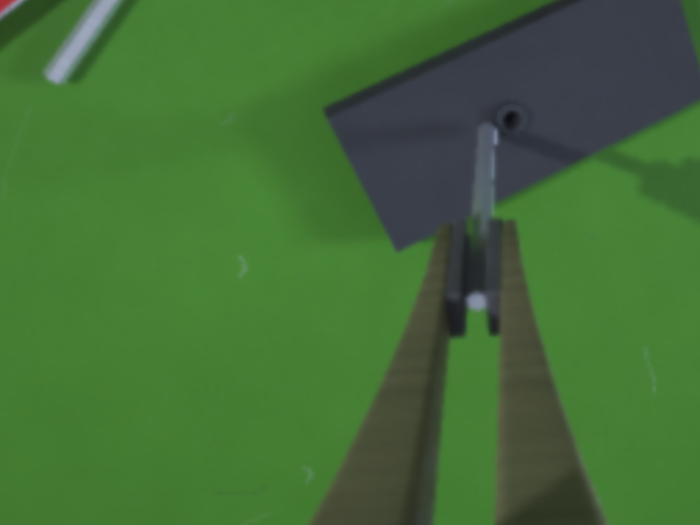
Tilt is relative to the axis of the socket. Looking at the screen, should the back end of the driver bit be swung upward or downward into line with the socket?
upward
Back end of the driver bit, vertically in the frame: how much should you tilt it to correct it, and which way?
6.2°, up
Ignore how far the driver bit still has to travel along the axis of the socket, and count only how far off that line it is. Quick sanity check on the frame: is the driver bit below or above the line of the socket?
Below
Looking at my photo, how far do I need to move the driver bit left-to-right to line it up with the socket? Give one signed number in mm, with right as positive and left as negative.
+6 mm
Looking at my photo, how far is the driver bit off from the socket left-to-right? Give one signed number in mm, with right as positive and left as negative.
-6 mm
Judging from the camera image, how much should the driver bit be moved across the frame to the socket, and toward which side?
6 mm toward the right
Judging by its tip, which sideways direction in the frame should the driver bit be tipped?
Left
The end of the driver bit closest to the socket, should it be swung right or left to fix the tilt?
It should be swung left.
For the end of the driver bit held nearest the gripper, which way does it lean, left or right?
left
